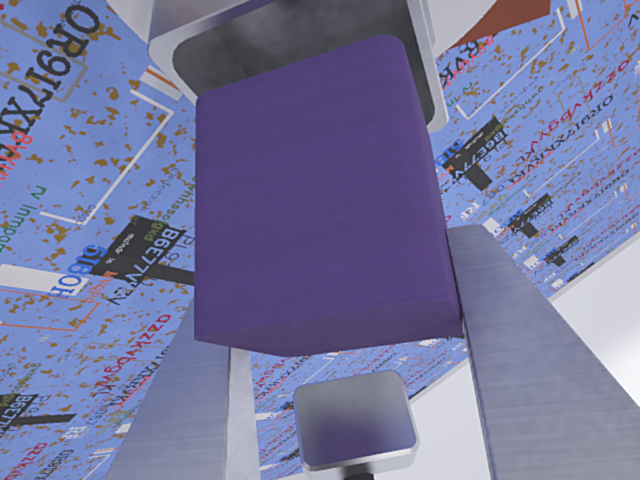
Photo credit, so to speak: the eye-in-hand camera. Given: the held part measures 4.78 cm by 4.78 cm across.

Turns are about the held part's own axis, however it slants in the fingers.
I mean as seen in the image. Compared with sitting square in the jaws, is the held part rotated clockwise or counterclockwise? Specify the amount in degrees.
5° counterclockwise

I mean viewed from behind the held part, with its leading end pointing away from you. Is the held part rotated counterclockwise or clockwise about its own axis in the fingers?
counterclockwise
